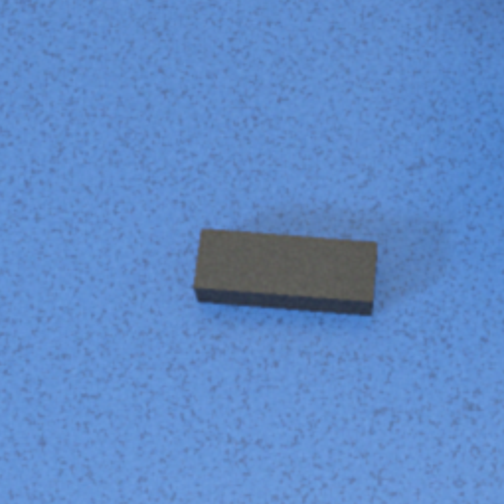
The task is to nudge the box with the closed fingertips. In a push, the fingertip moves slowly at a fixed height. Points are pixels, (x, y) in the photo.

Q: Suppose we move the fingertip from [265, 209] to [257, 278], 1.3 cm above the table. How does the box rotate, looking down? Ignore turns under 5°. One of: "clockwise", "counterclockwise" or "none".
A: counterclockwise

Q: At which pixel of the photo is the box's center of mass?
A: [287, 272]

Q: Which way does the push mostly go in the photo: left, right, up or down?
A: down
